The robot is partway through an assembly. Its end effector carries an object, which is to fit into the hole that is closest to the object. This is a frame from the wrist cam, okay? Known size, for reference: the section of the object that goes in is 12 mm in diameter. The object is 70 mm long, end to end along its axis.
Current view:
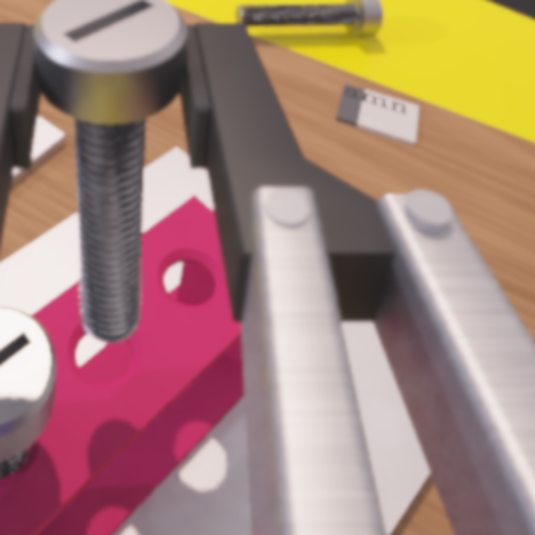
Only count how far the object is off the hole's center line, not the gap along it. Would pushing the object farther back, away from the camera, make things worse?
No
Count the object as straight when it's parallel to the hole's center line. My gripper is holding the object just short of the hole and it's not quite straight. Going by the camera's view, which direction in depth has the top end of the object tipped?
Away from the camera
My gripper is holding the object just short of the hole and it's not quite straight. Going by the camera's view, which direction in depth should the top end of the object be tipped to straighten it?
Toward the camera
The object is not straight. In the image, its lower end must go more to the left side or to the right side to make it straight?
left
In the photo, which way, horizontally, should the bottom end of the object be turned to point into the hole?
Left
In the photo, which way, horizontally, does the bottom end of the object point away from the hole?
Right
